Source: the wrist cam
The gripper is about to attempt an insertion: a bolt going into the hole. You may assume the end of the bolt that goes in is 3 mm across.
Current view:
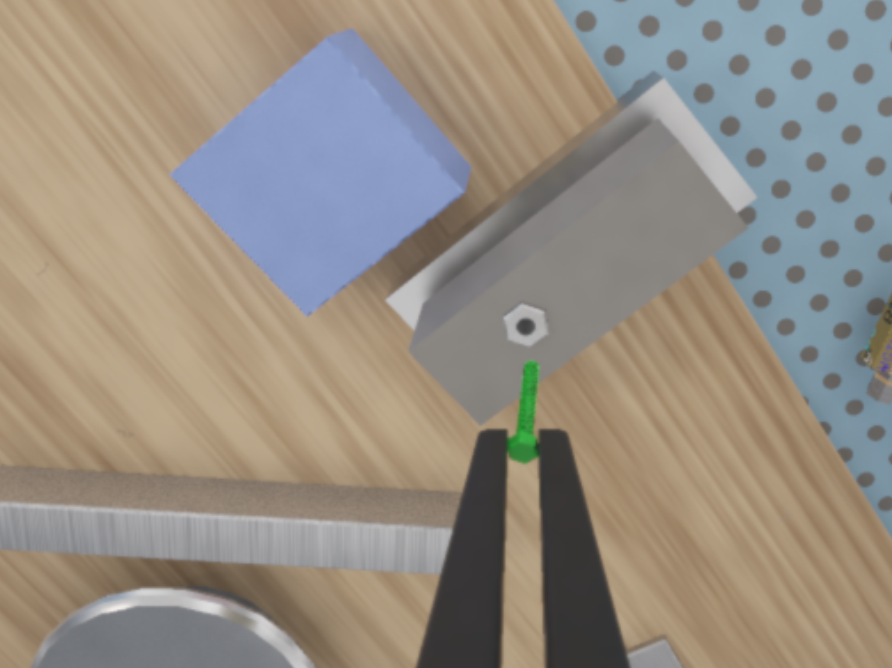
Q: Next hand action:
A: Tilt the bolt's back end 5 degrees right and 9 degrees closer to the camera, pivoting on its leading end. Move the bolt 1 mm left and 1 mm closer to the camera. Then push it straight in.
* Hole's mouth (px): x=525, y=326
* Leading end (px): x=531, y=366
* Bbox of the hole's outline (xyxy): [516, 317, 535, 335]
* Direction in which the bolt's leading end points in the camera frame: [0.08, -0.41, 0.91]
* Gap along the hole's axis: 15 mm
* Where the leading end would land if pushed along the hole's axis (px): x=530, y=329
